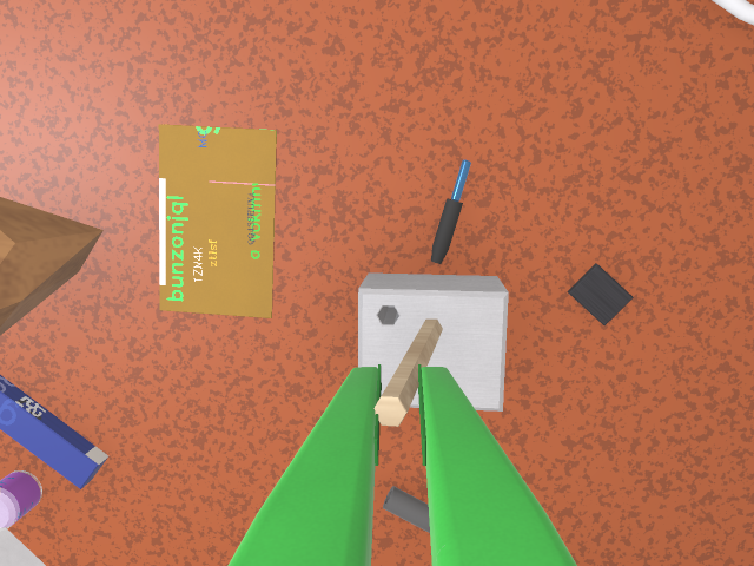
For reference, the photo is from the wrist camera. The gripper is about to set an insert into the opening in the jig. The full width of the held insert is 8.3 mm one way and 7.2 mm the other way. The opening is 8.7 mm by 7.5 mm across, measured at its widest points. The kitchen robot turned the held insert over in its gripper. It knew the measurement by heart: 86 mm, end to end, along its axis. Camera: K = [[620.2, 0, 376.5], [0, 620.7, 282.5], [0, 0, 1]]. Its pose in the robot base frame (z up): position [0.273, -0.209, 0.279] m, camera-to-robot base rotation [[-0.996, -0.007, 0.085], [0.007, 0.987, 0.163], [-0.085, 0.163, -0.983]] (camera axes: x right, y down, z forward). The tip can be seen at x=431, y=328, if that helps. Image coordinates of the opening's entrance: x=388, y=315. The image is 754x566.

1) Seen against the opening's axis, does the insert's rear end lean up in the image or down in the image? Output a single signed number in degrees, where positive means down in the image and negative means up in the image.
-0.1
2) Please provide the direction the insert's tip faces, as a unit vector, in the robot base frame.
[-0.12, 0.00, -0.99]
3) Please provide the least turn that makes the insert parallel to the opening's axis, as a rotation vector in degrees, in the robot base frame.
[0, -7, 0]
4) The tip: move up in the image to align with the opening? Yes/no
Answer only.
Yes
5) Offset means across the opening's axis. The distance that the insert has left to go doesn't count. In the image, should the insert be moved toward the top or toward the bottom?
Top
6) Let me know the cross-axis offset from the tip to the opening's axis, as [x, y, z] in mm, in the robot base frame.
[16.9, -2.0, 0.0]
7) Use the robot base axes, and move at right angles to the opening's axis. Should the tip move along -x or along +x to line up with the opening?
+x
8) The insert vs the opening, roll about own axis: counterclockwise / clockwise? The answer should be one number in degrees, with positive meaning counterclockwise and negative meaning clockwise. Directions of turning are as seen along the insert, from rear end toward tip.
+1.6
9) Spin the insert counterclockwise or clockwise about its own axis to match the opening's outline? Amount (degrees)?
Clockwise, 1.6 degrees
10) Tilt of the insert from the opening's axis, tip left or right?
Right
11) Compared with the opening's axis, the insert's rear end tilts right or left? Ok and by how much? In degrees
Left, 6.7 degrees
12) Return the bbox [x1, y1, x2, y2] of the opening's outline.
[377, 306, 398, 325]
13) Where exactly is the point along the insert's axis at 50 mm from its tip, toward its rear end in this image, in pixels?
x=411, y=367
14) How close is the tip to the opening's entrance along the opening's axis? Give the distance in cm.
Hard to tell from nearly end-on: about 0.5 to 3 cm. A side view would help.
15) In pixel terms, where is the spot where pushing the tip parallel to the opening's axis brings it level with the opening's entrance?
x=431, y=321
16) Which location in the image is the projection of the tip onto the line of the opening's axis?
x=386, y=322
